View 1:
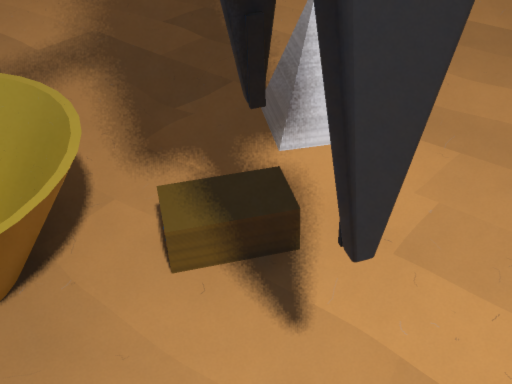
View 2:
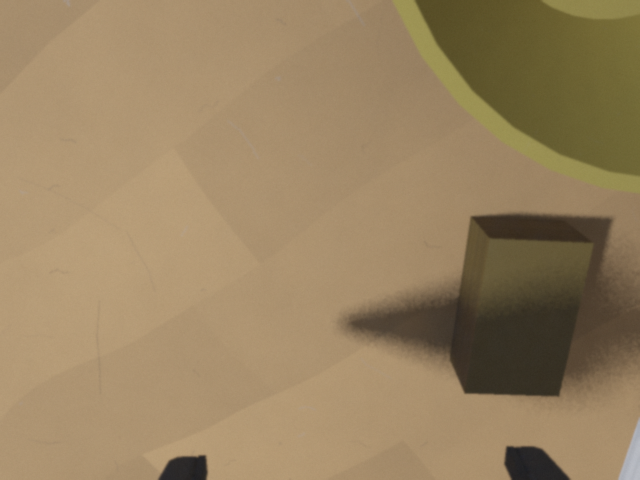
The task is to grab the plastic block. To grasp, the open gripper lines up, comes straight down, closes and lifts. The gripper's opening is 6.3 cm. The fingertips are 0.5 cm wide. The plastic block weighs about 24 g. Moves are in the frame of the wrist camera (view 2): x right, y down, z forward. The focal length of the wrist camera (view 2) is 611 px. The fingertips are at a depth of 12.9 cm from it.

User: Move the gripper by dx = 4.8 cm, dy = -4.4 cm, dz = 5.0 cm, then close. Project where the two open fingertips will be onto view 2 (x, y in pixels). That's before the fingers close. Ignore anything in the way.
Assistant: (404, 249) and (617, 245)

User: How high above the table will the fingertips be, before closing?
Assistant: 0.4 cm

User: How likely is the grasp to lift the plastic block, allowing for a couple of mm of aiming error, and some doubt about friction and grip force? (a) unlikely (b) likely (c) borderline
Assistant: b

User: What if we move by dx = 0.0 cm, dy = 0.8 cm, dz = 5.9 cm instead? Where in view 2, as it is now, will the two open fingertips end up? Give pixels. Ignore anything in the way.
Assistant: (242, 418) and (446, 412)

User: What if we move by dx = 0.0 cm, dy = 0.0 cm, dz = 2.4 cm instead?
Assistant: (225, 427) and (475, 420)

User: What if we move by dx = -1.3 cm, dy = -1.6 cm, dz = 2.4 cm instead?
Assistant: (172, 362) and (424, 356)
